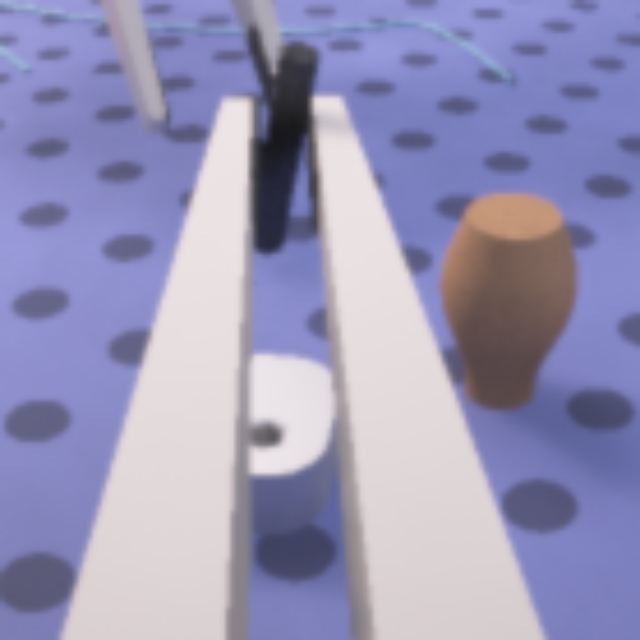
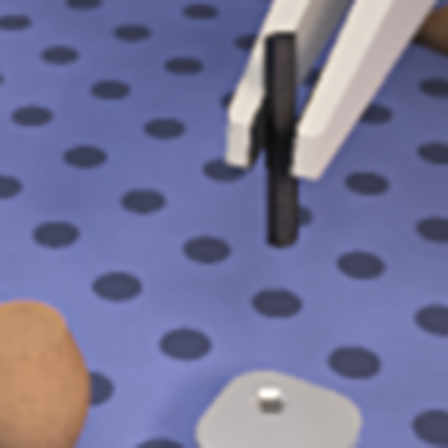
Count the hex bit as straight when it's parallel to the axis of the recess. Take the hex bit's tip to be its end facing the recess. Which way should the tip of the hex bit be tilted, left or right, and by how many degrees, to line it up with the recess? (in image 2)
Left, 8 degrees

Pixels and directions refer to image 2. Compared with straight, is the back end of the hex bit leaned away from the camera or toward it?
Away from the camera

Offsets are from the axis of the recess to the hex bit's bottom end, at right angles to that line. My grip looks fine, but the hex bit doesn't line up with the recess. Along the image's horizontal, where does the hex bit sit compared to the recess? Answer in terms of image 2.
To the left of it.
